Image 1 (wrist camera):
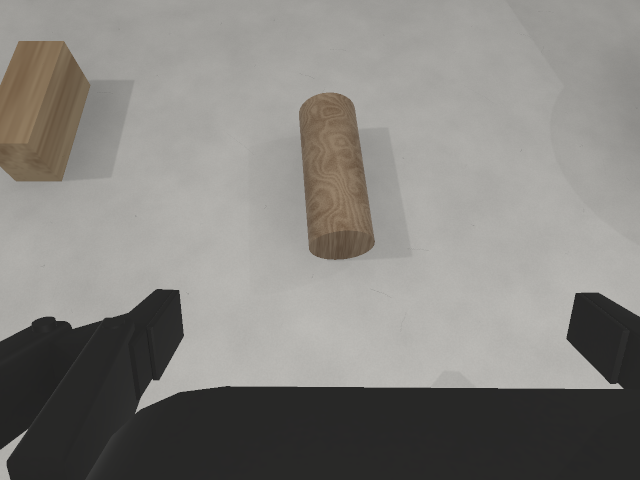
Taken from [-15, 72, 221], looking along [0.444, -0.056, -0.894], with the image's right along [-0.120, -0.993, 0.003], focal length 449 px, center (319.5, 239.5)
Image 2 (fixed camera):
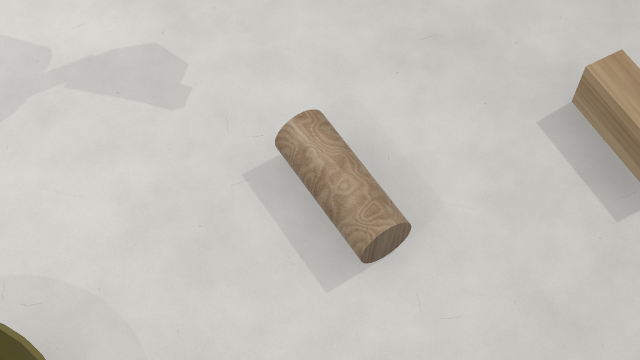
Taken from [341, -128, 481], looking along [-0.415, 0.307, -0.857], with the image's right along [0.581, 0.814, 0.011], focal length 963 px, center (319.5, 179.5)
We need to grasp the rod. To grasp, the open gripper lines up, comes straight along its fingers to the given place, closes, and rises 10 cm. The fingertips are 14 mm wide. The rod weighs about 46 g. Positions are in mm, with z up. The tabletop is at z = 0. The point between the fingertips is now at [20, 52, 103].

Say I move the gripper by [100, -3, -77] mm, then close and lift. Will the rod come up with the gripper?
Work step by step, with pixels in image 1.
Open fingertips: [231, 173] and [432, 174]
Their height above the table: 26 mm
Way in: clear.
The fingers overlap it by 18 mm from their tips.
Width at the pads: 31 mm
Once gripped, the pads press on it about 15° from head-on.
Weight: about 46 g
Center of mass: [333, 174]
The pads can hold that.
Answer: Yes.

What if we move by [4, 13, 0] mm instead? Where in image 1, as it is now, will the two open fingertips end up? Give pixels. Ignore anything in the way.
[135, 306] and [520, 308]

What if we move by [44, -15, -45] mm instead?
[251, 238] and [510, 239]

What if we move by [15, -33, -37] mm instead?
[301, 293] and [590, 295]

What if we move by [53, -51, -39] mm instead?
[334, 203] and [594, 205]

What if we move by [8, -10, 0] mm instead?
[218, 283] and [594, 286]
